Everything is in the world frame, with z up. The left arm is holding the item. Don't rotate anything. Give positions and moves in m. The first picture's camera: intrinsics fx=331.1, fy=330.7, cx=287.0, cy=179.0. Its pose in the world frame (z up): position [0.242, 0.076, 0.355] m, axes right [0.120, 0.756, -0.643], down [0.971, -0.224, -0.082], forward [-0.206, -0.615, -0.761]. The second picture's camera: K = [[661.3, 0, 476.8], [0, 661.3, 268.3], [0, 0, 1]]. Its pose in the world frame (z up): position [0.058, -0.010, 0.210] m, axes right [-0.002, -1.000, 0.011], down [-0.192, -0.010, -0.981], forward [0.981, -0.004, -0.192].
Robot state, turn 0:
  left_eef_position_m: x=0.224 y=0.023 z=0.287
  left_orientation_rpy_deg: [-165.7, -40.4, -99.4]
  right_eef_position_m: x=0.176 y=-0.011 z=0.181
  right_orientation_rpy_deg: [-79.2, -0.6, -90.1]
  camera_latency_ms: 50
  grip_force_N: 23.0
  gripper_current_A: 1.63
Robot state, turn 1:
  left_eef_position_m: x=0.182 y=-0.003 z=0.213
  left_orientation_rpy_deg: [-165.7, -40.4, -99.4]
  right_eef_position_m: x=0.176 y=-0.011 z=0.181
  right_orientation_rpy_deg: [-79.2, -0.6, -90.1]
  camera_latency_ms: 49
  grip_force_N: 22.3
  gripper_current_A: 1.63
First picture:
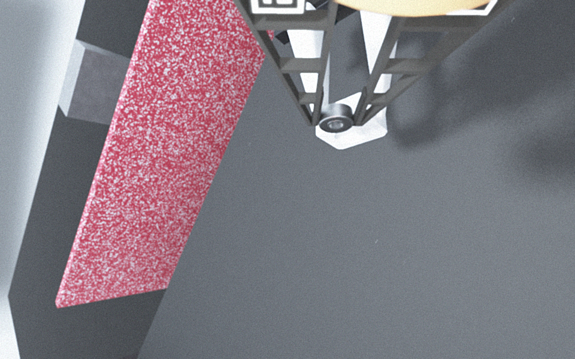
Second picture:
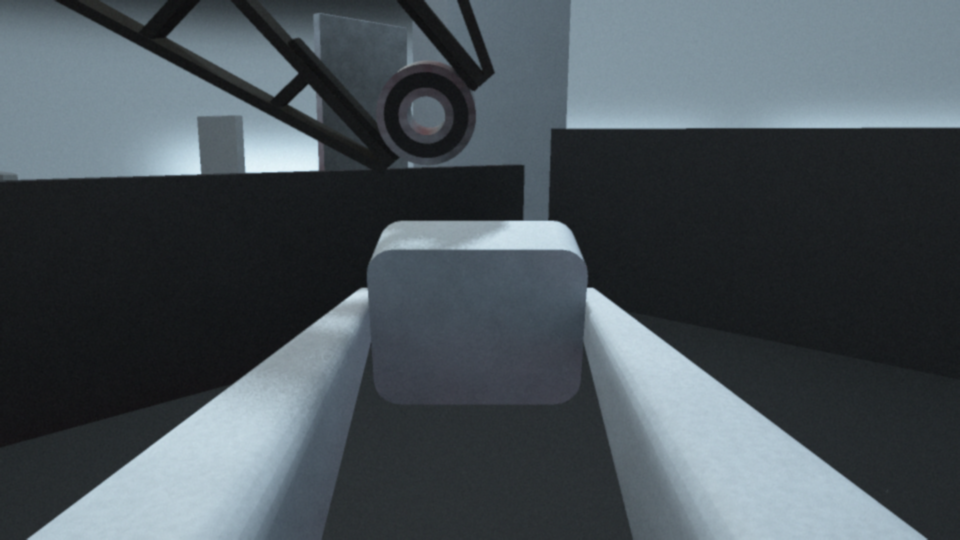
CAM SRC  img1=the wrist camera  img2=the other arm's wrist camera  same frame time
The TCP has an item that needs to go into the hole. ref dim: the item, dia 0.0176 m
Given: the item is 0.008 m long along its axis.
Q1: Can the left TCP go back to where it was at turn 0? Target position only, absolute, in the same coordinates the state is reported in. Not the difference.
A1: x=0.224 y=0.023 z=0.287

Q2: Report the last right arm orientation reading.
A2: [-79.2, -0.6, -90.1]
